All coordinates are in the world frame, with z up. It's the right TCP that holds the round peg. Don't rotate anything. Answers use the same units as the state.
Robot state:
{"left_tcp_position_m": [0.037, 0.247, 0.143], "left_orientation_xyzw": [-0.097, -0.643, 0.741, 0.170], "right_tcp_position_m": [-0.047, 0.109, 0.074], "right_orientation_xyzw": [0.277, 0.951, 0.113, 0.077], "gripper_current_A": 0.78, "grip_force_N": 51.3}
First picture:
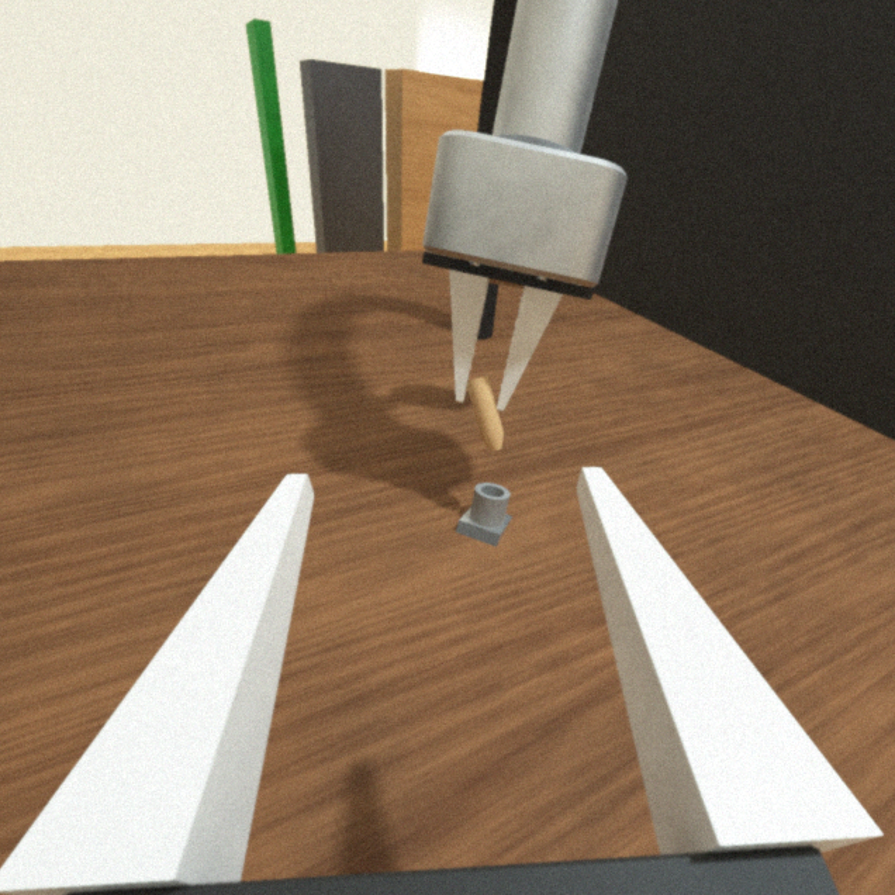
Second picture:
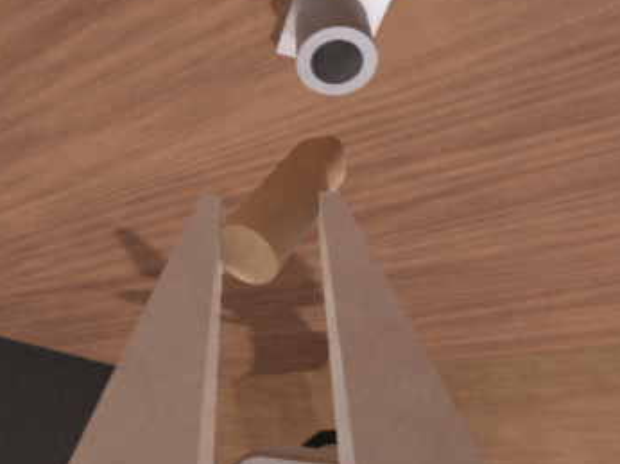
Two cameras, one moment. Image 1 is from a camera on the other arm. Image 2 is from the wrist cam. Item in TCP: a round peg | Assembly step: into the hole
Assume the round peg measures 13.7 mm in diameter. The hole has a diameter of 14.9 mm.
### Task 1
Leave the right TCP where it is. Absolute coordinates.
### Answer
[-0.047, 0.109, 0.074]
